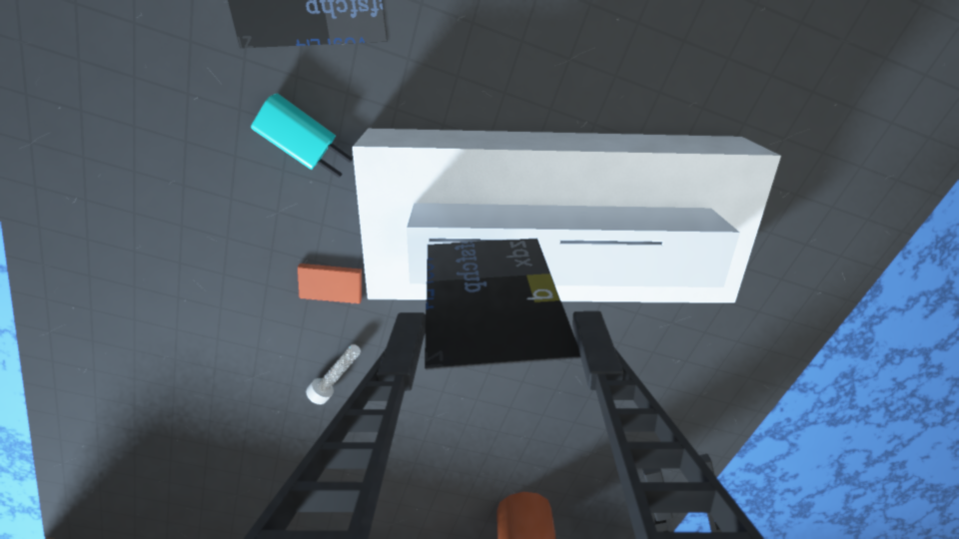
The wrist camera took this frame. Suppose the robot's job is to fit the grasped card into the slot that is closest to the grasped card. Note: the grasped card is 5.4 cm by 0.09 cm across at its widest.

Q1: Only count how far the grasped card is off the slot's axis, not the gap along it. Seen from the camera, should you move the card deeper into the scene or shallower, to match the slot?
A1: Deeper
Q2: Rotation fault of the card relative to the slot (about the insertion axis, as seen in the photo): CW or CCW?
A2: CCW
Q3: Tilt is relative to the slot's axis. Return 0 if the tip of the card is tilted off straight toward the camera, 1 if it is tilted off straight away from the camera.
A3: 0
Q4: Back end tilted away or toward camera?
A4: away
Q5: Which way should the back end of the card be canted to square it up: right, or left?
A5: It should be canted left.
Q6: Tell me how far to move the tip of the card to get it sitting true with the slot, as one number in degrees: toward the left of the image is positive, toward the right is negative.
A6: -4°
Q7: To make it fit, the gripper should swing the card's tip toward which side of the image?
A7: Right
